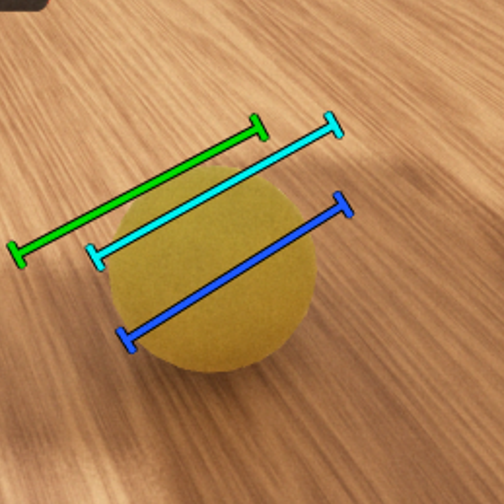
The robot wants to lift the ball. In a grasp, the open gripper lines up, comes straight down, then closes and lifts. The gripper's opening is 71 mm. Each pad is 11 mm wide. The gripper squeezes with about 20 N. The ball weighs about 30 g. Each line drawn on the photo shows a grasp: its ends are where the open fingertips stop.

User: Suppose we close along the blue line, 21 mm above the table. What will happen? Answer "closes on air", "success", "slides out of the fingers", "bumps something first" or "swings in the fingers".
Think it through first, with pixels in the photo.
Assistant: Open fingertips: [126, 340] and [343, 204]
Way in: clear.
The fingers overlap it by 25 mm from their tips.
Width at the pads: 45 mm
Once gripped, the pads press on it head-on.
Weight: about 30 g
Center of mass: [210, 269], 3 mm horizontally from the middle of where it's gripped
The pads can hold that.
Answer: success
